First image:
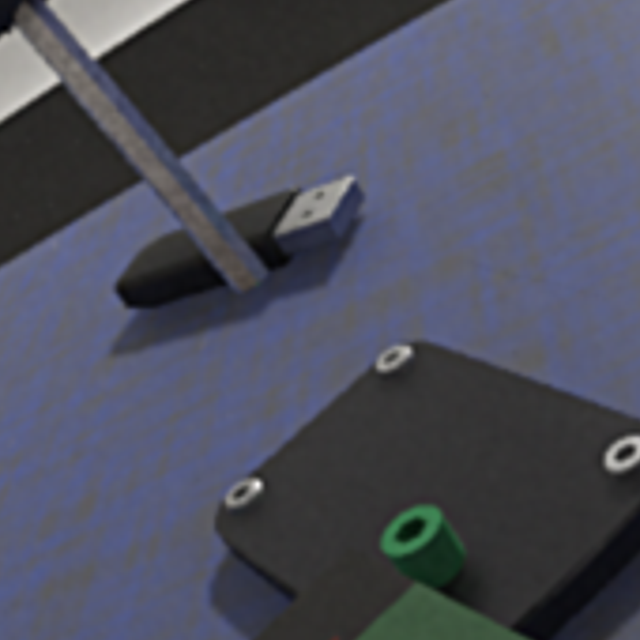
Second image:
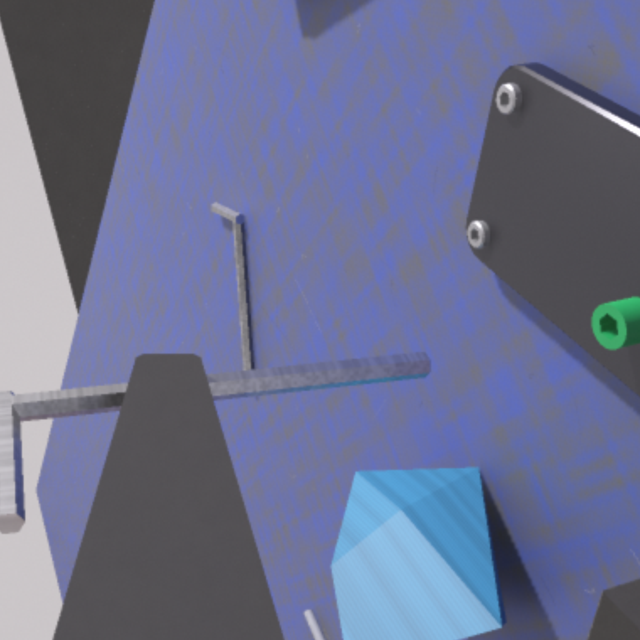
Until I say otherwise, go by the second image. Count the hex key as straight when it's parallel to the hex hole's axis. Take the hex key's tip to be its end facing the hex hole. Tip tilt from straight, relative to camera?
8° toward the camera.
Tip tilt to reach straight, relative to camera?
8° away from the camera.
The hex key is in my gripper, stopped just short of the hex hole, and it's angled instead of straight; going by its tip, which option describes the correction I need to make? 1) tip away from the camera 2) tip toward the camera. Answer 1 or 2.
1
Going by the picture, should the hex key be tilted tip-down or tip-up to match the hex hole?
tip-up
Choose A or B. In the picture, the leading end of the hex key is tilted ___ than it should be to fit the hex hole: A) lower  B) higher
A
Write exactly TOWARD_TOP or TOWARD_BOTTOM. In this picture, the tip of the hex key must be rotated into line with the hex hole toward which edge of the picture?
TOWARD_TOP
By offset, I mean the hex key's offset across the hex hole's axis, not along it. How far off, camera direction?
1.0 mm too close to the camera.
